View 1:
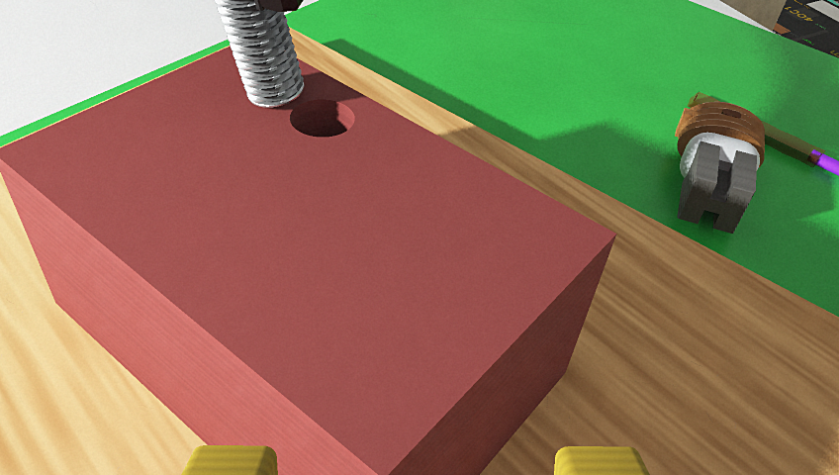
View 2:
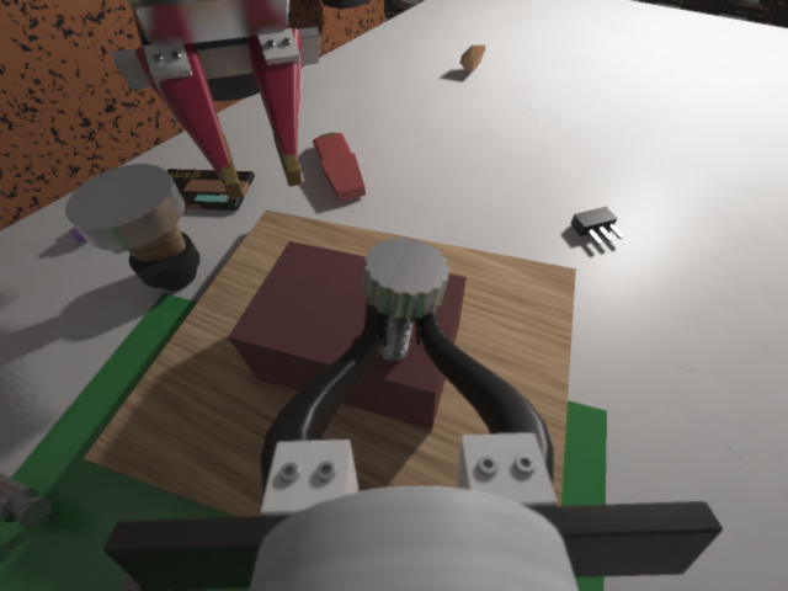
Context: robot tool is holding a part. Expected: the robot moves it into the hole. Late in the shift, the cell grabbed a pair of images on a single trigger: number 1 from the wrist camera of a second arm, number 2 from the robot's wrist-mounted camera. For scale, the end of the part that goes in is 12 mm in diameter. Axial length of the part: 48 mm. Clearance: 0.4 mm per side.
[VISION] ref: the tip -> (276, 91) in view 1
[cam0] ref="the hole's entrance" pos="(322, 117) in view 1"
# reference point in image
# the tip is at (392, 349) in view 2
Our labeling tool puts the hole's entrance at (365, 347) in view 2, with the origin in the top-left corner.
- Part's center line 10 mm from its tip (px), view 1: (263, 48)
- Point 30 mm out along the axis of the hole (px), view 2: (357, 305)
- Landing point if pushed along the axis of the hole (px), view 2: (392, 351)
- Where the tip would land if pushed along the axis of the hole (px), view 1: (276, 96)
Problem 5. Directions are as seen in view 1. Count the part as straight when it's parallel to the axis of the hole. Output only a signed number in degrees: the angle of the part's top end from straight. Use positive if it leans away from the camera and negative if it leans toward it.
-2
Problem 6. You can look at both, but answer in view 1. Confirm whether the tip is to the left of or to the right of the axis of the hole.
Left
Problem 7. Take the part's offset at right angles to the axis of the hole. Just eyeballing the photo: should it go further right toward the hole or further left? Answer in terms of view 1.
It should go further right.
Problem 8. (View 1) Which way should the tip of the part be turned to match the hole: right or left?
Left
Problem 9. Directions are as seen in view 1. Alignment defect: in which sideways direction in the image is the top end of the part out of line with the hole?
Left
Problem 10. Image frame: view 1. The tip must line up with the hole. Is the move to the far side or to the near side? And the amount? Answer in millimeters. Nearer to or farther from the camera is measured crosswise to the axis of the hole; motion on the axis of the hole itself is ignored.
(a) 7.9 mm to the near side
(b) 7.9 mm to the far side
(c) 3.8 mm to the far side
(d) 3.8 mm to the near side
a
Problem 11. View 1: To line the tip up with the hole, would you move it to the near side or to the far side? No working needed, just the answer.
Near side
